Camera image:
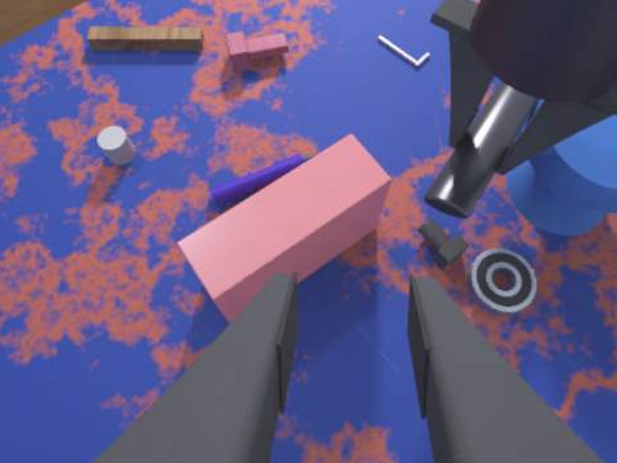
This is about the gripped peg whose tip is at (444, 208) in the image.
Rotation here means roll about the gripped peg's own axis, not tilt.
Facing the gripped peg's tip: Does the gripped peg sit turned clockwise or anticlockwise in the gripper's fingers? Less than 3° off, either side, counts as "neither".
anticlockwise

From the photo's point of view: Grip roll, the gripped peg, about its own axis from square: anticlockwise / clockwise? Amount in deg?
14° anticlockwise

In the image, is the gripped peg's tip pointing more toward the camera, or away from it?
toward

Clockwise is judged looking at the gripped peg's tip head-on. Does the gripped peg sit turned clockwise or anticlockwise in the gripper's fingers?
anticlockwise
